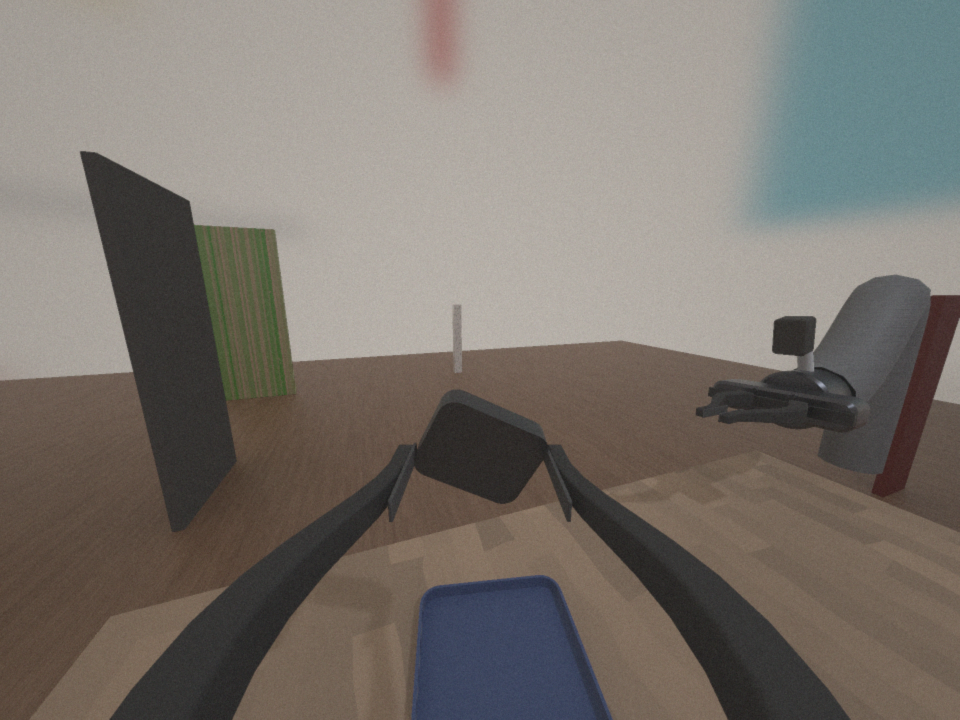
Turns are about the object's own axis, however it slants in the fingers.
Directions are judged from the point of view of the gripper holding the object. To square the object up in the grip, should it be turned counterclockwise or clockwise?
counterclockwise
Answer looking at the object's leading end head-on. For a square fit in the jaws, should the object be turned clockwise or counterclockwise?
clockwise
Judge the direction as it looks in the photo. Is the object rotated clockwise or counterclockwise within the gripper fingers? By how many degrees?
clockwise, 26°
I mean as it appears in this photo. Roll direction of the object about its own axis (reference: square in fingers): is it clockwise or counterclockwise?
clockwise
